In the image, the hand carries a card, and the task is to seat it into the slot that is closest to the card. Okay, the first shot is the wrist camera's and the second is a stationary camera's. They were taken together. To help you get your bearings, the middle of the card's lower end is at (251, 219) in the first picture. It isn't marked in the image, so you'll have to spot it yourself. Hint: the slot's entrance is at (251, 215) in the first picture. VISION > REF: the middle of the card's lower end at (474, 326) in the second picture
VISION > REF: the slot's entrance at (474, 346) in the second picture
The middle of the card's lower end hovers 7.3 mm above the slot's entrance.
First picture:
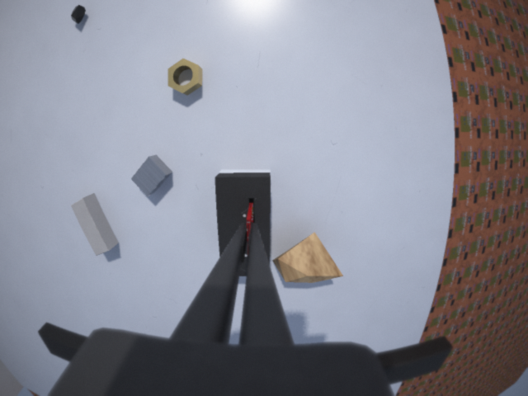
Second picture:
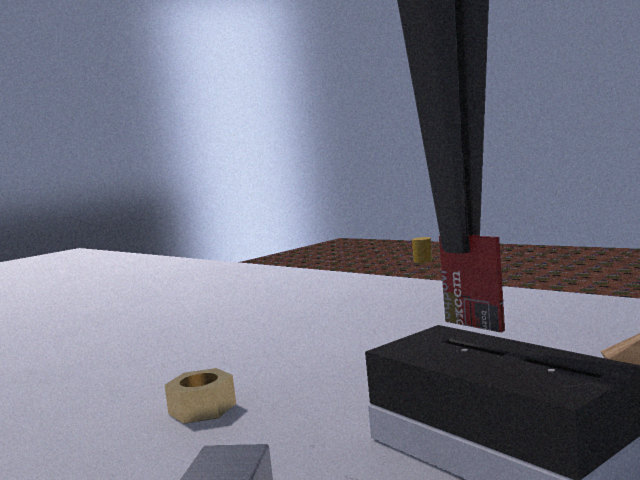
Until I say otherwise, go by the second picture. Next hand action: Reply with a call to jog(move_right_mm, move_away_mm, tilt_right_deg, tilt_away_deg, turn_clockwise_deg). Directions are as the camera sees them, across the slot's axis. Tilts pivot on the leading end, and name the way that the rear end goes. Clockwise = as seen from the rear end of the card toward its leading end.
jog(-0.4, -0.1, 0, 0, 0)
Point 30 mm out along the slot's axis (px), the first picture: (249, 231)
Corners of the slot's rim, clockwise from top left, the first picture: (248, 198), (253, 198), (254, 231), (249, 231)
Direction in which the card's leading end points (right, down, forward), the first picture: [0.00, -0.26, 0.97]
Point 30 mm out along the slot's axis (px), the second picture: (468, 262)
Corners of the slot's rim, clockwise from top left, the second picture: (442, 341), (449, 339), (508, 352), (501, 355)
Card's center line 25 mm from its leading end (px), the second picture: (469, 255)
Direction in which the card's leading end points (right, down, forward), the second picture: [0.10, 0.99, 0.14]
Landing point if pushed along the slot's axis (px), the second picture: (475, 346)
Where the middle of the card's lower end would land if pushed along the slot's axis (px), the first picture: (252, 215)
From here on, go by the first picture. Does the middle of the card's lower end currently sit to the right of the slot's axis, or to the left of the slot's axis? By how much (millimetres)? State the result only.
Right, 0.4 mm
